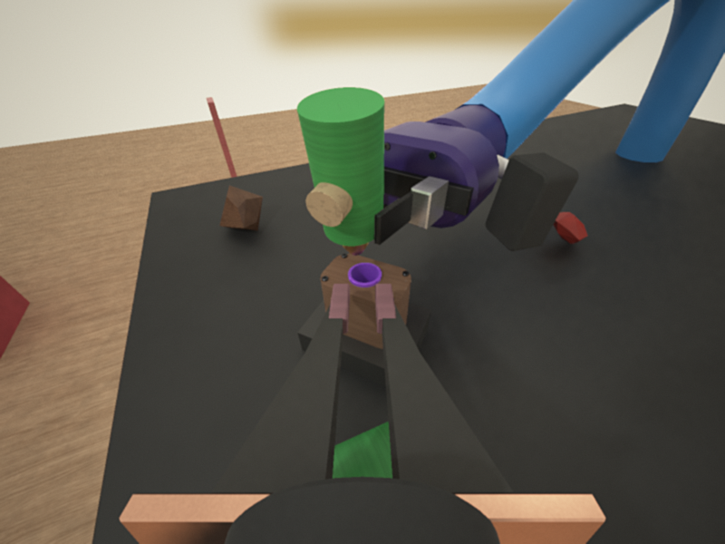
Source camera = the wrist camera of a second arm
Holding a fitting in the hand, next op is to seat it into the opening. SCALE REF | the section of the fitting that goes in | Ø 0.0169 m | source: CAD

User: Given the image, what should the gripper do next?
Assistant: Tilt the fitting's top 2° right and 8° to the far side, pivoting on its leading end. Move the fitting 5.2 mm right and 1.5 mm to the near side. Then push it straight in.
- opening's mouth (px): (364, 273)
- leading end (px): (356, 250)
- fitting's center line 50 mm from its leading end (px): (348, 182)
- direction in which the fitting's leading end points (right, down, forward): [0.06, 0.65, 0.76]
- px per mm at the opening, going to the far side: 1.0
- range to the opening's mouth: 20.5 cm
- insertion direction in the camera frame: [0.02, 0.75, 0.66]
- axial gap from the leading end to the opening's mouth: 18.5 mm
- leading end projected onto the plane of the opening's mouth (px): (357, 271)
